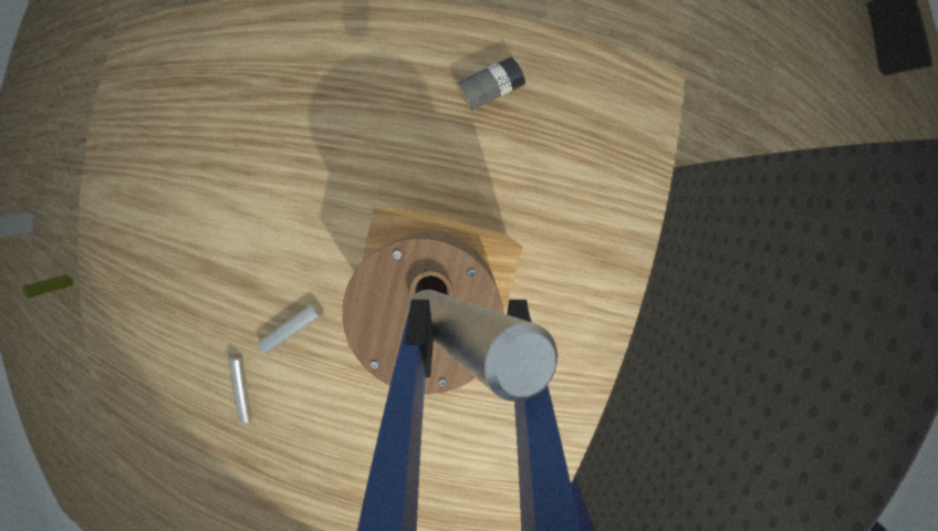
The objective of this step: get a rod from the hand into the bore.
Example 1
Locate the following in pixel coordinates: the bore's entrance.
(430, 292)
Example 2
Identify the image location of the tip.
(426, 309)
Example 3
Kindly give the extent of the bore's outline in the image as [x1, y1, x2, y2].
[414, 276, 447, 308]
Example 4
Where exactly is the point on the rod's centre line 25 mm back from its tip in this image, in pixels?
(440, 317)
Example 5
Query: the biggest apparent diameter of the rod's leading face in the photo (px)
31
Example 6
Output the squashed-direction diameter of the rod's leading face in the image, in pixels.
30
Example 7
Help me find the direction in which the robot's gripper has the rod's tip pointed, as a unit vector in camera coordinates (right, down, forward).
[-0.34, -0.02, 0.94]
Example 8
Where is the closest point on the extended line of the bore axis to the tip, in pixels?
(423, 310)
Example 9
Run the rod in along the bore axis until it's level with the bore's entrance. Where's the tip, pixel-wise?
(433, 291)
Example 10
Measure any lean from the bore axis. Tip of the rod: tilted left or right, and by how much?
Left by 20°
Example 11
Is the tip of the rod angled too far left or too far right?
Too far left
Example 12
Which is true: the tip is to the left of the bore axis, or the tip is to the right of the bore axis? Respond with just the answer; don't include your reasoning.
Right
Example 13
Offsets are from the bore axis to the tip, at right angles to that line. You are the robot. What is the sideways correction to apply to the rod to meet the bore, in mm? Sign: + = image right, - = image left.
-1.8 mm
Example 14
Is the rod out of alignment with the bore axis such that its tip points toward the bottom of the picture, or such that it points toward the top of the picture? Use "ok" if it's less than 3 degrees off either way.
Down
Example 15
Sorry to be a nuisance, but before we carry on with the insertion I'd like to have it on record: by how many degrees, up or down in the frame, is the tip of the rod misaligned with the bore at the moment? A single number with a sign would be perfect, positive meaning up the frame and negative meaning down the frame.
-8°
